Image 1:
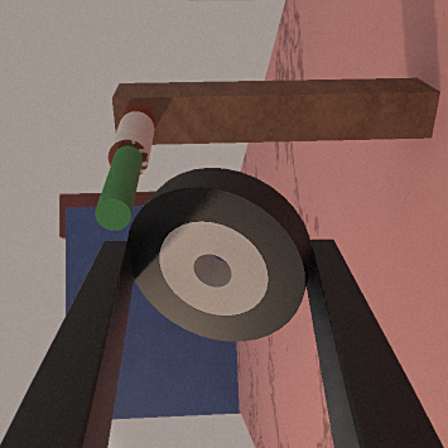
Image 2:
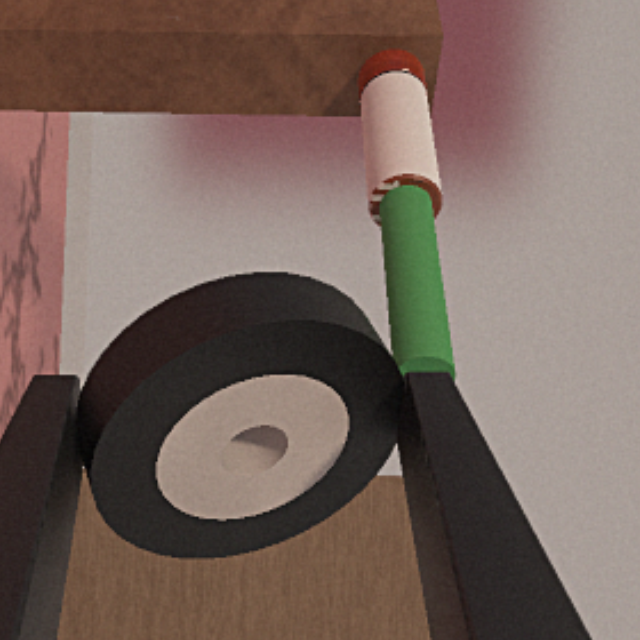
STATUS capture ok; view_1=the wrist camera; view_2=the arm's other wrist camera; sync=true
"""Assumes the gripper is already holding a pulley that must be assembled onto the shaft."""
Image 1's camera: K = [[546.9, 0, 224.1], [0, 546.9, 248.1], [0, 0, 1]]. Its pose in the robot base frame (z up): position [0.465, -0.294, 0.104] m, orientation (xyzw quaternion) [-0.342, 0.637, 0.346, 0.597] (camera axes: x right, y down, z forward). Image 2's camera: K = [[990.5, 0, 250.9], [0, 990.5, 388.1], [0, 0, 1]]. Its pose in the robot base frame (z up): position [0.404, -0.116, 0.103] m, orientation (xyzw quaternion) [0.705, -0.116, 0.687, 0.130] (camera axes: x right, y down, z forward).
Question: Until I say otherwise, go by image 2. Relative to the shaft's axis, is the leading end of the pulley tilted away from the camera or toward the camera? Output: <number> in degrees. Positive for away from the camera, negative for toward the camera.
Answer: 3.1

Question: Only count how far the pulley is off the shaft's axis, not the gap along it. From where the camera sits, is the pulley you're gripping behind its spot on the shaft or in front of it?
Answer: In front

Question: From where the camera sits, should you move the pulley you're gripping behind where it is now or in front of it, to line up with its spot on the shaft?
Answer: Behind

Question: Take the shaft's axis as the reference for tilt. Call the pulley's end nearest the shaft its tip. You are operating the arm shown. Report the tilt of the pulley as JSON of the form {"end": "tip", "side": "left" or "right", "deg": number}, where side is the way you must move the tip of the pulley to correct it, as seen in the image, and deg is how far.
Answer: {"end": "tip", "side": "right", "deg": 20.5}

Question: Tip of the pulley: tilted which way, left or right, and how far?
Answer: 20.5° to the left
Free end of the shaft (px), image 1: [113, 214]
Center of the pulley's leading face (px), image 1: [225, 246]
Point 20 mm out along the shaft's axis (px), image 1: [103, 250]
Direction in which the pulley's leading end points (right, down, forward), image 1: [0.29, -0.54, 0.79]
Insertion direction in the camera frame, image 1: [-0.06, -0.49, 0.87]
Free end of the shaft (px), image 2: [424, 377]
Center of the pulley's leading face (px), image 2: [230, 397]
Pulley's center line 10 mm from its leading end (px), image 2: [251, 444]
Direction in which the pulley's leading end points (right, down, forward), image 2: [-0.32, -0.66, 0.68]
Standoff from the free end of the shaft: 10.1 mm
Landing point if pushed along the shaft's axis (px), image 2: [233, 349]
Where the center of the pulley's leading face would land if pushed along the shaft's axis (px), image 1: [223, 229]
